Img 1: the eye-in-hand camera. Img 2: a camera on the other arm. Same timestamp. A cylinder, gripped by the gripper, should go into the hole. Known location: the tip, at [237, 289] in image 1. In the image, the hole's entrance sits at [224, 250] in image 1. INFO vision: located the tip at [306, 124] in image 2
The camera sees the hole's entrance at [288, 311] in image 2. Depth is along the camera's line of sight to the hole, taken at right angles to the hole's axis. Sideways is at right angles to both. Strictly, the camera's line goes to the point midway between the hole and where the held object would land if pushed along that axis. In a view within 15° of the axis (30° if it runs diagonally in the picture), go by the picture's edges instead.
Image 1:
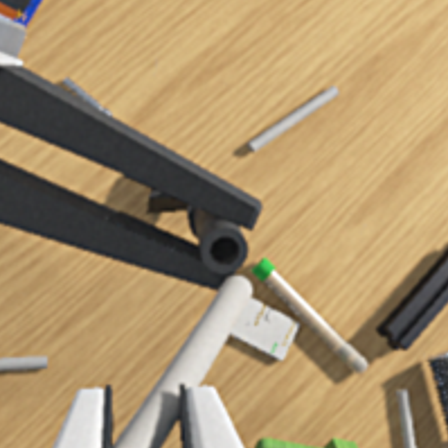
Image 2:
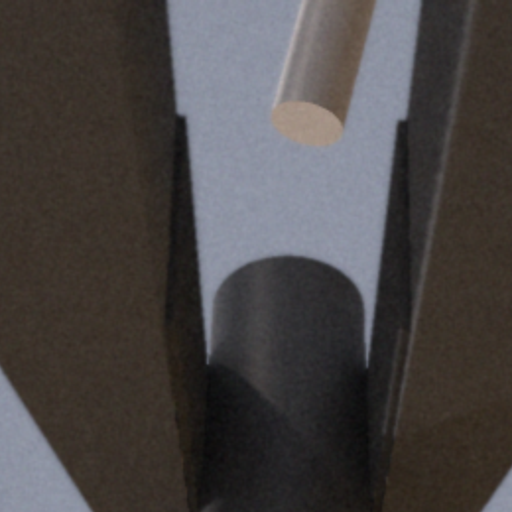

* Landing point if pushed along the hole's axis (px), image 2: [305, 319]
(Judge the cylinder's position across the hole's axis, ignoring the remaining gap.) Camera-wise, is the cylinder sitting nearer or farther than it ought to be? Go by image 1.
farther
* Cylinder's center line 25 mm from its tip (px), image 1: [209, 334]
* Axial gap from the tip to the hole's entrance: 27.2 mm
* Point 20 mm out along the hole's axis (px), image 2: [291, 163]
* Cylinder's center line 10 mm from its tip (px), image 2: [328, 42]
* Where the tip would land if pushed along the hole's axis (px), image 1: [225, 256]
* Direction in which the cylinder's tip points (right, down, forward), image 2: [-0.22, 0.92, -0.33]
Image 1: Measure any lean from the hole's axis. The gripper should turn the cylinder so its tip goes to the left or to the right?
So the tip goes to the left.
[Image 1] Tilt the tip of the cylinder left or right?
Left
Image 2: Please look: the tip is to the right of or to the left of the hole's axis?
Right
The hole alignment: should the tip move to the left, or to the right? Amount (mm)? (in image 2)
1.5 mm left
